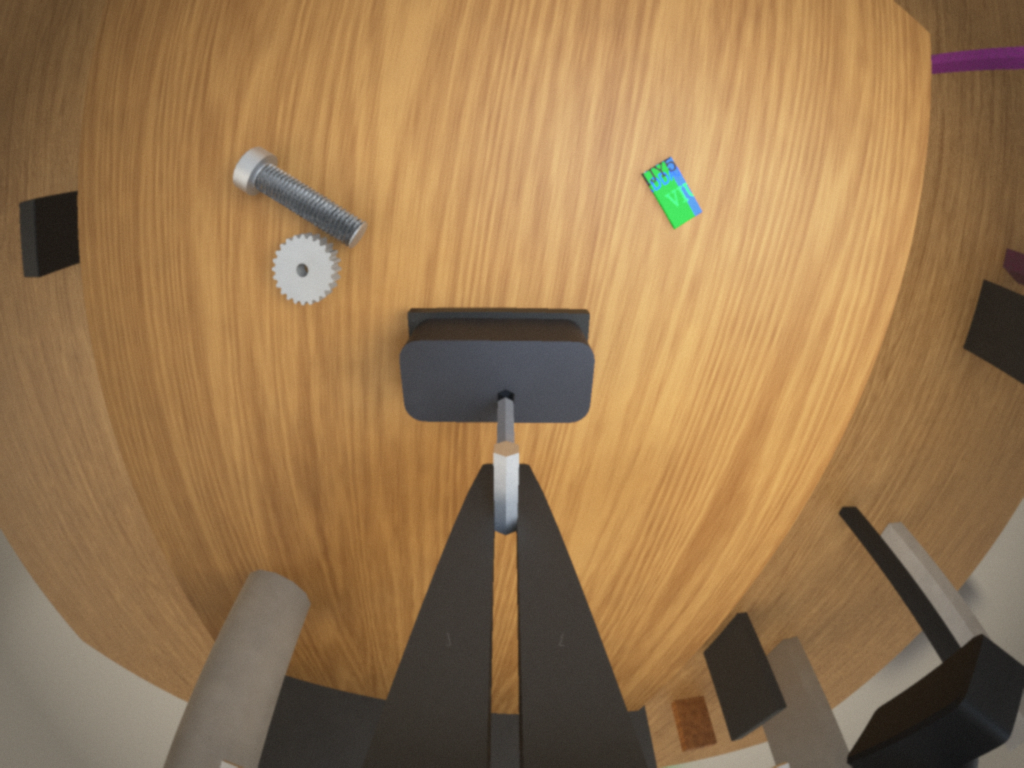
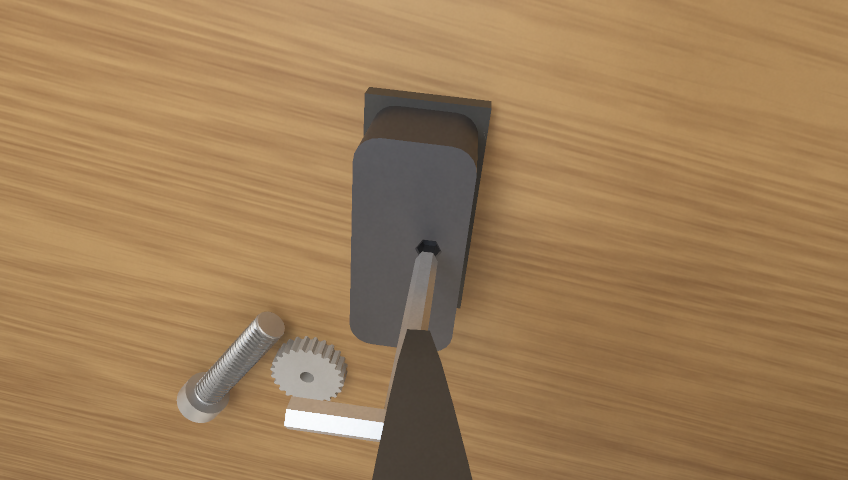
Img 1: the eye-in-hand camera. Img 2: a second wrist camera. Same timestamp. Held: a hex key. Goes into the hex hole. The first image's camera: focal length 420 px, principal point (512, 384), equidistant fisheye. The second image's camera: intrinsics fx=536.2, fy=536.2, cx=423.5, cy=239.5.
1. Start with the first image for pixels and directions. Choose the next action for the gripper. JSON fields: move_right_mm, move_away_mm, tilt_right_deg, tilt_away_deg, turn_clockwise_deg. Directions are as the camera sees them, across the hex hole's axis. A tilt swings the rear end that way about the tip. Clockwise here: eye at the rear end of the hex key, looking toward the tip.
{"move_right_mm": 0.0, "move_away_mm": 0.0, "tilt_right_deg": 0, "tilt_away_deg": 0, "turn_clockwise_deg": 0}
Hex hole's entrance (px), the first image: (505, 398)
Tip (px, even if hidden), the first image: (505, 404)
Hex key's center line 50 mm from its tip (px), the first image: (505, 472)
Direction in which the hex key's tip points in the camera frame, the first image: [-0.01, -0.43, 0.90]
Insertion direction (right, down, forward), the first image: [-0.01, -0.43, 0.90]
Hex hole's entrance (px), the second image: (428, 250)
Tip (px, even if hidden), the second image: (426, 259)
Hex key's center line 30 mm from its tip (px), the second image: (417, 313)
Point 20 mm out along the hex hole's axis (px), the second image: (422, 282)
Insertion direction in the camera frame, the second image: [0.10, -0.51, 0.85]
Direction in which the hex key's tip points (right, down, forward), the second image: [0.10, -0.51, 0.86]
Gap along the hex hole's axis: 6.2 mm
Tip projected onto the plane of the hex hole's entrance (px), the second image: (428, 250)
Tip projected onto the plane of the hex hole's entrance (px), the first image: (505, 398)

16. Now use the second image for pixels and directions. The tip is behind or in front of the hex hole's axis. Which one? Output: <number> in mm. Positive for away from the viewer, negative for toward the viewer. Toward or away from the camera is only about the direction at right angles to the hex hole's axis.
0.0
